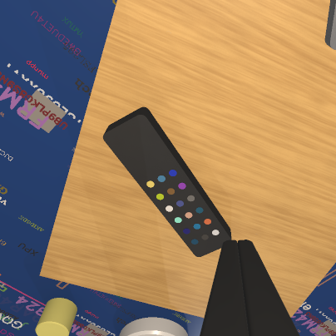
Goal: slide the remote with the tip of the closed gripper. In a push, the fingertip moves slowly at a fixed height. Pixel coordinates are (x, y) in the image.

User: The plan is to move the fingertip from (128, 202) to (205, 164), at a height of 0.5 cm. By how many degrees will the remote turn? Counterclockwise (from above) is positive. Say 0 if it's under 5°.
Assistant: -39
